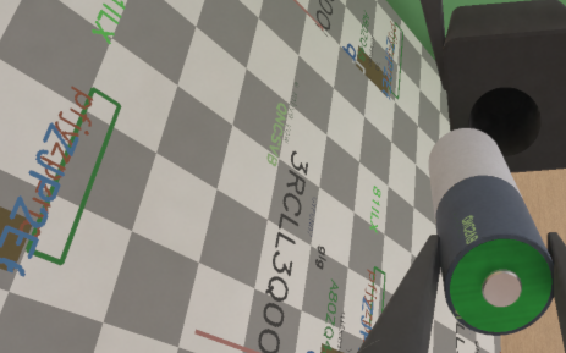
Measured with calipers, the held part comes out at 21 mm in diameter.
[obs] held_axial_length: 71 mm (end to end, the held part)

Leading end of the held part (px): (465, 163)
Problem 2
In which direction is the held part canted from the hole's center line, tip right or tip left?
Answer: Left
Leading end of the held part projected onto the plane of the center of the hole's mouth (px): (465, 149)
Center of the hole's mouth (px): (505, 122)
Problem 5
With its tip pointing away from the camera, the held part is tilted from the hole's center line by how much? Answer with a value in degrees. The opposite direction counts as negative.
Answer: +0.6
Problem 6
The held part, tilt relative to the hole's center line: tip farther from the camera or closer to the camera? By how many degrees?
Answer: Farther, 0.6°
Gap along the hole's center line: 12 mm
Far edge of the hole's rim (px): (507, 156)
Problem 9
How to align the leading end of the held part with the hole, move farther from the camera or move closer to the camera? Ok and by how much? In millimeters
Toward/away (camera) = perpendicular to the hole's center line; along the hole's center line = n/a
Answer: Closer, 8 mm
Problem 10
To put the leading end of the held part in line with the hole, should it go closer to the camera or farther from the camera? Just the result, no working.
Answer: Closer
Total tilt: 6.1°
